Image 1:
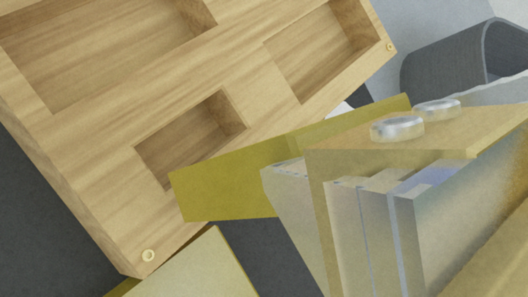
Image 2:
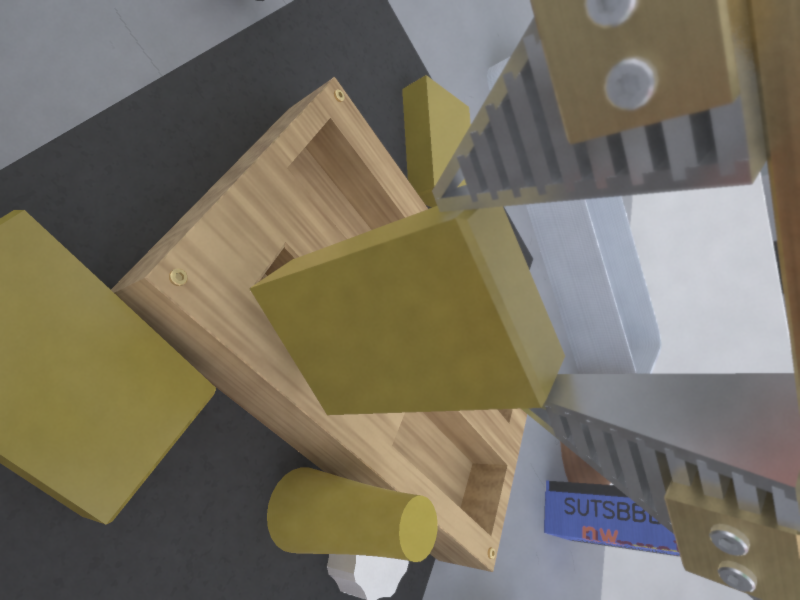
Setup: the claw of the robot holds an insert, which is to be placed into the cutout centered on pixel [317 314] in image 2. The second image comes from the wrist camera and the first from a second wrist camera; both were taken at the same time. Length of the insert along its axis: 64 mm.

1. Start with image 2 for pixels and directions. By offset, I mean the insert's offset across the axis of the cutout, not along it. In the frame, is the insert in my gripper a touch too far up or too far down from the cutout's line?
down
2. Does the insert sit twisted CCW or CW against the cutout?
It sits twisted 17° CW.
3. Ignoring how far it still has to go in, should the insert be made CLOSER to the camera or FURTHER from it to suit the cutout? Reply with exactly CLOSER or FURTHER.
FURTHER
